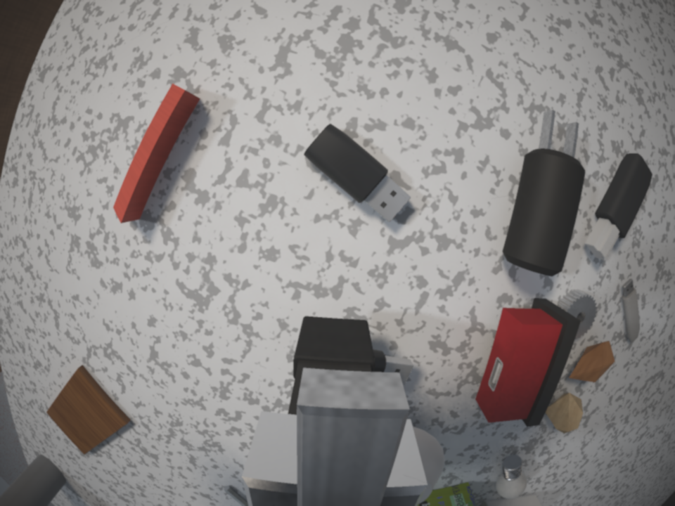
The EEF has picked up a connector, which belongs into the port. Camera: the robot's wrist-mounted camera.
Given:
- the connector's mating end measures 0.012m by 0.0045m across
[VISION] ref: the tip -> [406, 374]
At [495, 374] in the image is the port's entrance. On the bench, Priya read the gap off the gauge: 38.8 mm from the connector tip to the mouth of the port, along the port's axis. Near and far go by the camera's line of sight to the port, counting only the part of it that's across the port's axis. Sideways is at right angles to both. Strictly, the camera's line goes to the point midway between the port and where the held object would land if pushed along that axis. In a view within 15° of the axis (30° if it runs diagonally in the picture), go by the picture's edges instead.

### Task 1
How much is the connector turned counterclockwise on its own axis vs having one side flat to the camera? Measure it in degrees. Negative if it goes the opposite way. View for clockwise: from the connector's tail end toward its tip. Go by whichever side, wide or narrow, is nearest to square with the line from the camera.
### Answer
-33.8
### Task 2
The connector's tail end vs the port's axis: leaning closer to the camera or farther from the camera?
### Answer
closer
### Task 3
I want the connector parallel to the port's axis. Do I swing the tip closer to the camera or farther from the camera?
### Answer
closer
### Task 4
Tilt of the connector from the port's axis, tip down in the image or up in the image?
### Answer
down
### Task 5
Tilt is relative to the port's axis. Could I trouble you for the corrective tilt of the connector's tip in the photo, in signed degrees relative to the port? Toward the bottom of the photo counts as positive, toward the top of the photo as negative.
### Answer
-4.2°
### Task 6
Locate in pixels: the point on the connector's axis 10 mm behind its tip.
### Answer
[382, 371]
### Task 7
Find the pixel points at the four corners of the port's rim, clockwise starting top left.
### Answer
[497, 358], [502, 364], [493, 390], [489, 383]
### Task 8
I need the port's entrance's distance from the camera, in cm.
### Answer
13.9 cm
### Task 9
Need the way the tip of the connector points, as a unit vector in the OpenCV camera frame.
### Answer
[0.95, 0.25, 0.20]
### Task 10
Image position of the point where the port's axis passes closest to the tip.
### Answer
[406, 374]
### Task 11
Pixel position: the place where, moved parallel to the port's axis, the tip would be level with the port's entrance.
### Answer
[495, 374]
